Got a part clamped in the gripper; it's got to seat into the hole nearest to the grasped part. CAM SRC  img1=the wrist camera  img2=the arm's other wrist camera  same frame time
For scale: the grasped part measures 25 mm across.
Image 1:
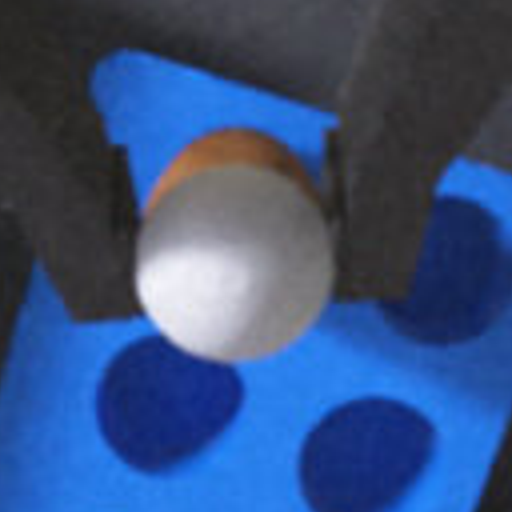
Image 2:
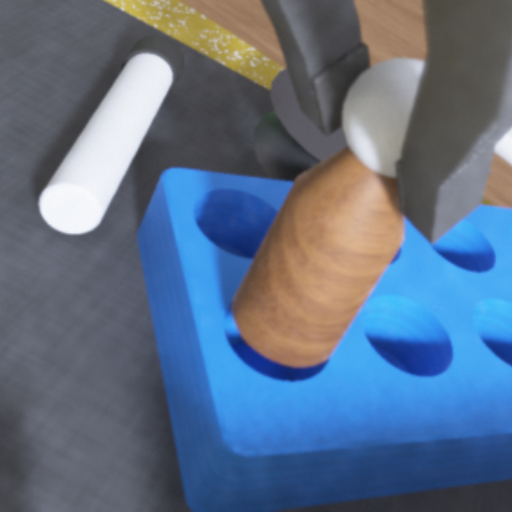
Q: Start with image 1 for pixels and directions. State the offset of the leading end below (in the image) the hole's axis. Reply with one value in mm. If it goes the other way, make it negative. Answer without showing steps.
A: 0
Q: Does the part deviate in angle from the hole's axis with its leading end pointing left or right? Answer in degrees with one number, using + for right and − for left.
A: 0
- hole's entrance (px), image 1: (237, 204)
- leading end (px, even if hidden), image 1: (237, 207)
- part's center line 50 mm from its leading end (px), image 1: (235, 253)
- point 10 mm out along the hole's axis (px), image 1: (236, 211)
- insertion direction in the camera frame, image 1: [-0.02, -0.11, 0.99]
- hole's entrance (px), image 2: (278, 333)
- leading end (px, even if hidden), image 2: (285, 321)
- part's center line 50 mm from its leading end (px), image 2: (386, 146)
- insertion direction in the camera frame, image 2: [-0.45, 0.78, 0.44]
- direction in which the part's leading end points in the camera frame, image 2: [-0.45, 0.78, 0.44]
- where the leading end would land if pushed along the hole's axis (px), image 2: (278, 333)
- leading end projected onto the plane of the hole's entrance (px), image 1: (237, 204)
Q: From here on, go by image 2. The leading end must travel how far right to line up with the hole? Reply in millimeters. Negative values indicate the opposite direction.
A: 0
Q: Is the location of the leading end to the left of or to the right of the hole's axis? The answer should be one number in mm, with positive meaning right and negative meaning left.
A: 0
